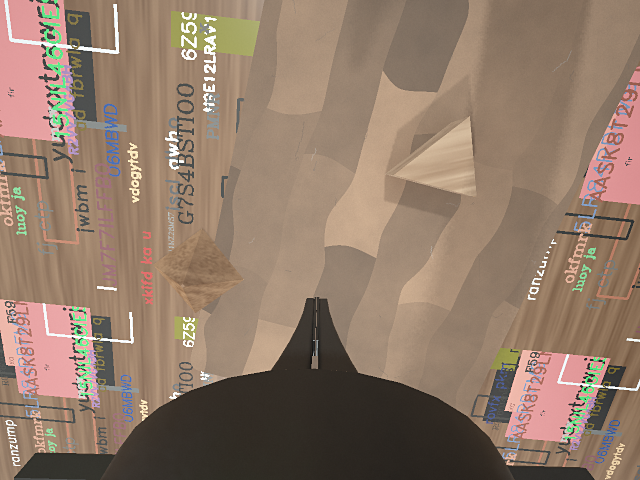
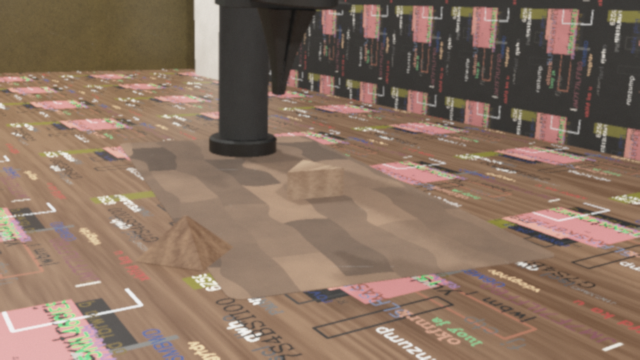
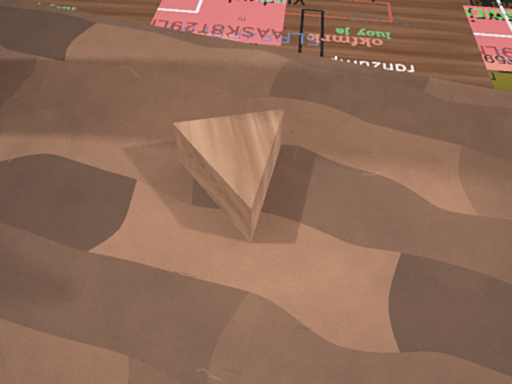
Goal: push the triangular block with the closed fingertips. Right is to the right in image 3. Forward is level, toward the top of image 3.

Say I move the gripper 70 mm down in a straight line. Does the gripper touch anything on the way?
No.
